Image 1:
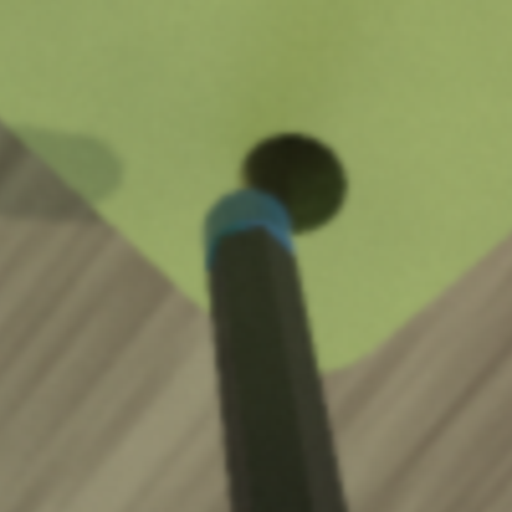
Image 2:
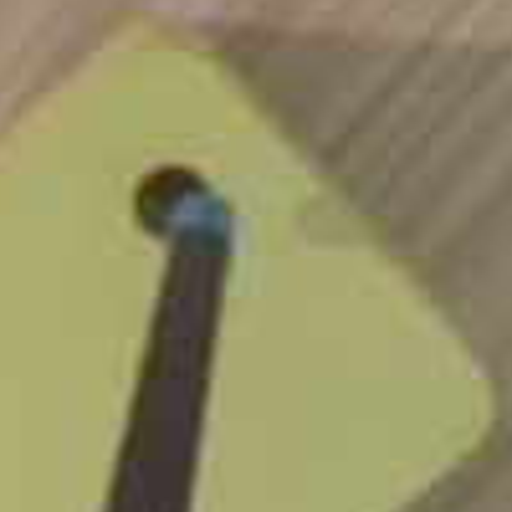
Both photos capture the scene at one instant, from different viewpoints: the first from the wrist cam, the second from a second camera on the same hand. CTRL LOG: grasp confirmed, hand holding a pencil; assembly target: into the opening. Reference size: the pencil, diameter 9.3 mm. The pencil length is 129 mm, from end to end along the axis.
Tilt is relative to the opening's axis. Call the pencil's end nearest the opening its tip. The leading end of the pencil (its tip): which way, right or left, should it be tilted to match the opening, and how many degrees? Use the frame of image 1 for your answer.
Right, 5°
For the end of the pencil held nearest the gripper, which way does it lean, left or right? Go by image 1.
right
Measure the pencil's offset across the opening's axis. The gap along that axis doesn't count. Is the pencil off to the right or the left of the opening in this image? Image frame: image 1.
The left
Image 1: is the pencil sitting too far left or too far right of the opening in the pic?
too far left
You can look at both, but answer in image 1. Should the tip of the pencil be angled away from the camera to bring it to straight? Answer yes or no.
no
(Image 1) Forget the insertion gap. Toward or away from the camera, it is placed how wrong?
Too far away from the camera
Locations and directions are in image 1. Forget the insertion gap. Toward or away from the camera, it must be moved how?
Toward the camera
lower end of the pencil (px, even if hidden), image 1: (245, 228)
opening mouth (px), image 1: (292, 184)
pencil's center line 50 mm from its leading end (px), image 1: (270, 395)
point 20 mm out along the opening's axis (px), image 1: (282, 258)
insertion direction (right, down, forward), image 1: [0.01, -0.41, 0.91]
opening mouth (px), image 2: (172, 203)
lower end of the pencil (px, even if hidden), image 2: (205, 219)
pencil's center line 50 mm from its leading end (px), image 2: (175, 366)
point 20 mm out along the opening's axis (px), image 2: (176, 237)
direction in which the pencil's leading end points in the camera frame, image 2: [0.13, -0.36, 0.93]
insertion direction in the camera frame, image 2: [0.01, -0.26, 0.97]
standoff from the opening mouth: 11.3 mm
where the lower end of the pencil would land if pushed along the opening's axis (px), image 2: (201, 201)
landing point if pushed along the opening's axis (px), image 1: (252, 188)
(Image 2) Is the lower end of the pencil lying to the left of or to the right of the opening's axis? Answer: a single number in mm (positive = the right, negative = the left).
+4.4
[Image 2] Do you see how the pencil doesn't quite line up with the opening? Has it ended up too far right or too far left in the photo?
It's ended up too far right.
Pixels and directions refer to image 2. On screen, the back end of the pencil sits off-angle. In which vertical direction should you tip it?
Up
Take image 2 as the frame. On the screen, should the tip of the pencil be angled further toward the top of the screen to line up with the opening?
No
